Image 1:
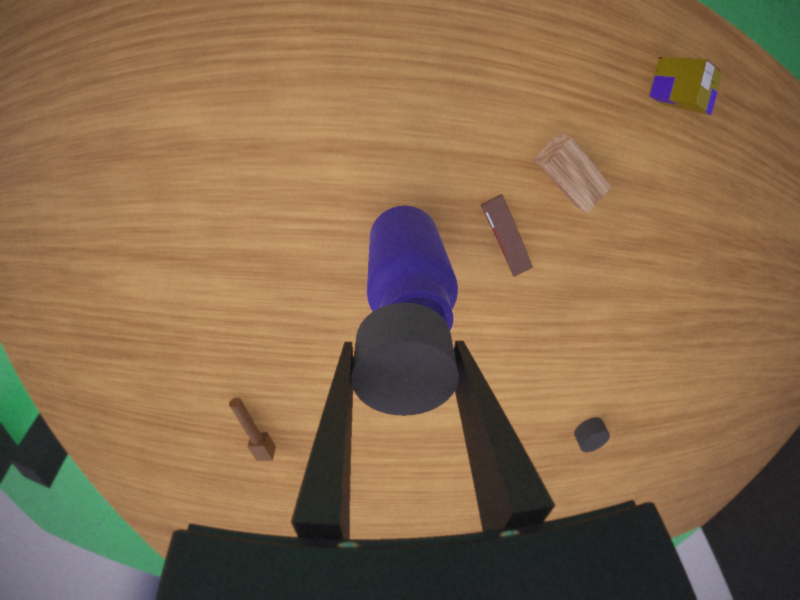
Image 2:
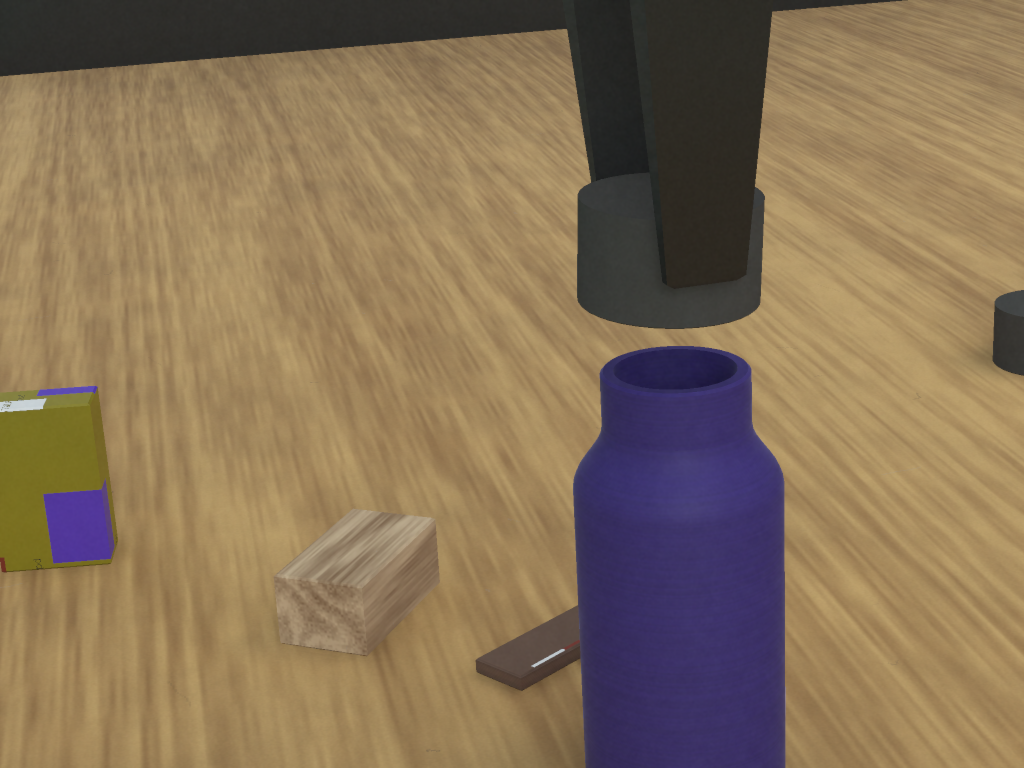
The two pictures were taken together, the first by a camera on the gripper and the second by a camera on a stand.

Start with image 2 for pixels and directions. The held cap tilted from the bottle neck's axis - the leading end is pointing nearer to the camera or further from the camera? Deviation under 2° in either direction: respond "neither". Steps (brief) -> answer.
If it were straight, the held cap would be seen about 73° from end-on
It's seen about 72° from end-on
Its back end leans 73 - 72 = 1° nearer to the camera, so its leading end points further from the camera
Answer: neither
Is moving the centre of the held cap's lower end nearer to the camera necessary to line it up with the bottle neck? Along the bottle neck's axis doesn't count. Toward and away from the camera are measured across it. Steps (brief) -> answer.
Image 2: leading end at [668, 299], bottle neck at [675, 368]
Image 1: leading end at [403, 341], bottle neck at [417, 323]
Let g be the gap along the axis, d the offset away from image 2's camera, and s the offset to the right in image 2
s ≈ -1.0 mm
In image 2 it looks 14.2 mm out along the axis: 0.95 g + 0.33 d = 14.2
In image 1 it looks -6.5 mm across the axis (right is positive): 0.87 d - 0.5 s = -6.5
Solving: g = 17.7 mm, d = -8.0 mm
Answer: No
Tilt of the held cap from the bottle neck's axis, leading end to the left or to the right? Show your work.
Leading end at [668, 299]
10 mm back along its center line: [669, 252]
If it were straight, that would be at [667, 252]
The difference has a component of 2.3 px to the right
At about 4.93 px/mm, that's 2.3 / 4.93 = 0.5 mm
Its back end leans asin(0.5 / 10) = 3° that way, so its leading end points to the left
Answer: Left
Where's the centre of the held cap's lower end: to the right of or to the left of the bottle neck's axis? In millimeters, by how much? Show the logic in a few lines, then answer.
Leading end at [668, 299], bottle neck at [675, 368]
Gap along the axis ≈ 17.9 mm
Pushed straight on, it lands at [670, 381]
Its miss has a component of 5.0 px to the left
Scale that way ≈ 4.77 px/mm
Offset = 5.0 / 4.77 = 1.0 mm
Answer: Left, 1.0 mm
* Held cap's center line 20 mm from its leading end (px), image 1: [404, 378]
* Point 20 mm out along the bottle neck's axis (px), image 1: [422, 352]
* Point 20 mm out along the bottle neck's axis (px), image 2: [673, 278]
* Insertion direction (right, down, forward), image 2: [0.05, 0.94, 0.33]
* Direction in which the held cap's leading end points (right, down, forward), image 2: [0.01, 0.94, 0.35]
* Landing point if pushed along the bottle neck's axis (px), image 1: [401, 316]
